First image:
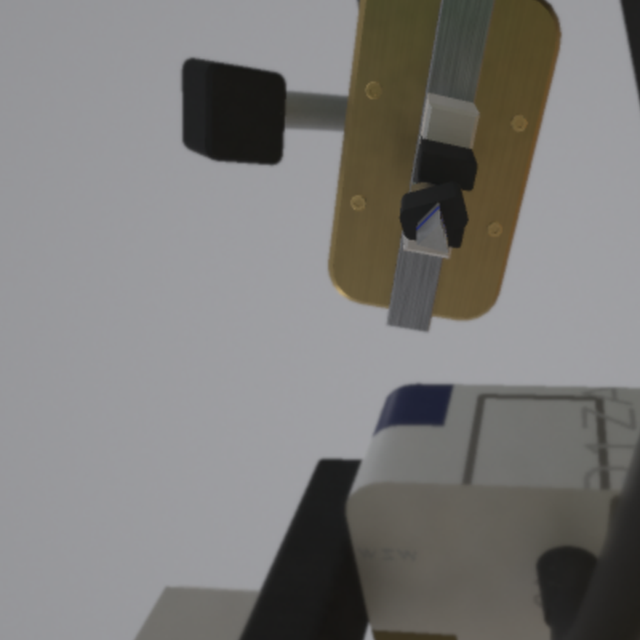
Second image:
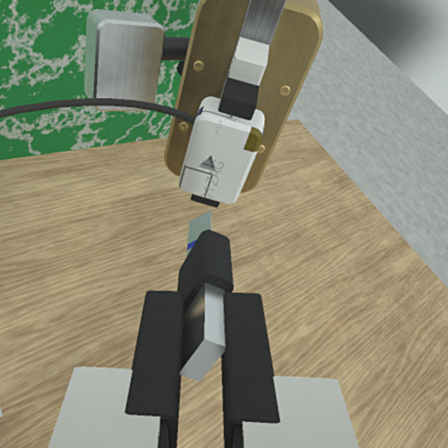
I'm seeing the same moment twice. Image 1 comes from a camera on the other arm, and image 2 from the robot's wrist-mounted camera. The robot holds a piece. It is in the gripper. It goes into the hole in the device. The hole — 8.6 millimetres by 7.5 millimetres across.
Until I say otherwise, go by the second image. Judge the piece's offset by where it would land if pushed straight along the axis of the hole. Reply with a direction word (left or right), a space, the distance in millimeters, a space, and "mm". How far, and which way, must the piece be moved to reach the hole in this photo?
left 3.2 mm

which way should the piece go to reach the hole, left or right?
left

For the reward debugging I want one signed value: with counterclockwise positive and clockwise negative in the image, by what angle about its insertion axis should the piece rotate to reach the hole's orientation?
11°

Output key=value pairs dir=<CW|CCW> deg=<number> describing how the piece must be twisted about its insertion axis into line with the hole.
dir=CCW deg=11

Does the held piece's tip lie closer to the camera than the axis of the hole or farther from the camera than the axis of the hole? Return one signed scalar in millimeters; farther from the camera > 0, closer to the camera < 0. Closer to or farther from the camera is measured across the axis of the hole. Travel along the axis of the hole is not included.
-27.1

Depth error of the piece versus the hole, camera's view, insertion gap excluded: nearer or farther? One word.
nearer

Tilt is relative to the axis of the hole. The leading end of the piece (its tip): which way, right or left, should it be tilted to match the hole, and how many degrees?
Right, 6°

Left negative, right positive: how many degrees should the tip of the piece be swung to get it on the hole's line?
6°

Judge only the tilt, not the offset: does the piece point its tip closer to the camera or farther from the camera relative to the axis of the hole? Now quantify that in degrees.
Farther, 10 degrees

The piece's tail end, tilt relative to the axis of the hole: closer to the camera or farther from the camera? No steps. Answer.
Closer

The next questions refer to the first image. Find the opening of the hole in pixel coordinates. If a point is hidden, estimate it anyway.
(568, 451)

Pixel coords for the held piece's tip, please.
(435, 240)

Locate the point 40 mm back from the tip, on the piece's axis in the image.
(432, 195)

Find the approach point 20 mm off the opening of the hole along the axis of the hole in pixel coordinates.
(567, 362)

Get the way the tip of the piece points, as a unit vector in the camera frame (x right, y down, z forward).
[0.08, 0.48, -0.88]

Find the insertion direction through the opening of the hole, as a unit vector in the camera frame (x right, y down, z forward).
[-0.10, 0.56, -0.82]

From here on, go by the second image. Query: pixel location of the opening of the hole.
(208, 165)

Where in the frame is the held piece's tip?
(204, 220)

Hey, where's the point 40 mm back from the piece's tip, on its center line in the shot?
(202, 328)

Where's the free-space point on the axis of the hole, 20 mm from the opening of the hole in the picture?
(201, 191)

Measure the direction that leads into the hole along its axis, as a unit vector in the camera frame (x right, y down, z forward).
[0.23, -0.68, 0.69]

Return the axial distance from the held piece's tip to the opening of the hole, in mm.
68.9 mm

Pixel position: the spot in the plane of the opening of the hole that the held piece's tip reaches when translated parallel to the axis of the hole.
(230, 109)

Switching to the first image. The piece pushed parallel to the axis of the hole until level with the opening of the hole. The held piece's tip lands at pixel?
(352, 454)

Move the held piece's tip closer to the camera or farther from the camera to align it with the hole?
Closer

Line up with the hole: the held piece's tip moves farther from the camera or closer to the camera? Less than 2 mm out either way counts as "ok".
Closer
